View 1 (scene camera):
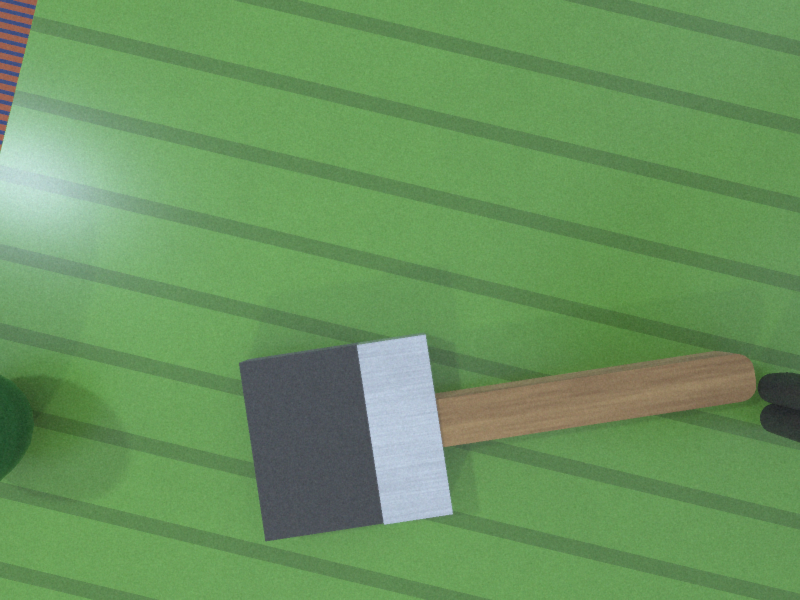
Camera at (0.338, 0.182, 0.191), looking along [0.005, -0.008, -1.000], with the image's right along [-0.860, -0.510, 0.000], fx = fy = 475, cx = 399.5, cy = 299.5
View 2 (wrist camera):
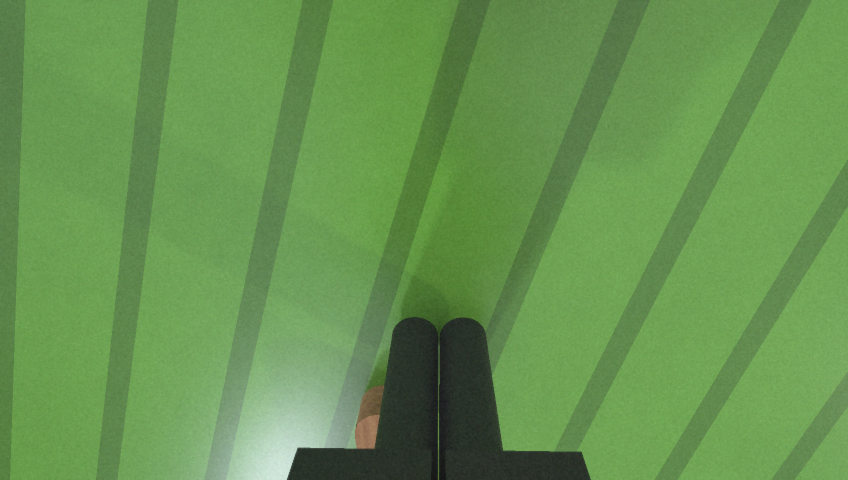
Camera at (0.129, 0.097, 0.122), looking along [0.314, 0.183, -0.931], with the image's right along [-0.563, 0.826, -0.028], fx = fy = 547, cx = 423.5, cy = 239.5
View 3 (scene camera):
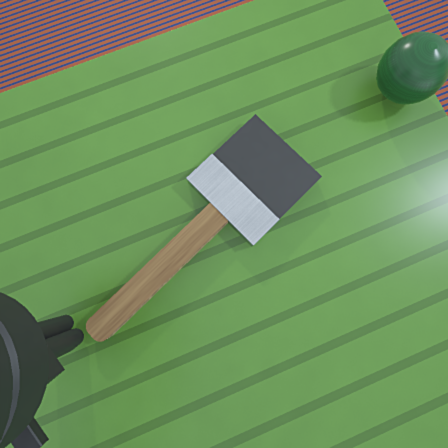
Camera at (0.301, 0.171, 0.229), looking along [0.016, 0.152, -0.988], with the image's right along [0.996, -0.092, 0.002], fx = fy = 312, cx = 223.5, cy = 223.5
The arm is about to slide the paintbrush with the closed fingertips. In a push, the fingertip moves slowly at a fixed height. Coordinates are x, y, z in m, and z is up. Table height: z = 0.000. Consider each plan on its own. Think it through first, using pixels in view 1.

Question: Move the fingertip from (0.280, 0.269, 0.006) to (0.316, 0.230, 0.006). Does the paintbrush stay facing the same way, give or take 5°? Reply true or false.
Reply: Center of mass: (431, 420)
Path: (413, 572) to (384, 438)
Looking along the push, its line passes 0.019 m left of the center of mass.
Pushing on the left turns it clockwise.
Answer: false

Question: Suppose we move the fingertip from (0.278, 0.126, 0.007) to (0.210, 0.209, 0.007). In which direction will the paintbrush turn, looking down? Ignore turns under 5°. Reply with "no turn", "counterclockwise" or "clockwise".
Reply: Center of mass: (431, 420)
Path: (607, 257) to (650, 533)
Looking along the push, its line passes 0.077 m left of the center of mass.
Pushing on the left turns it clockwise.
Answer: clockwise
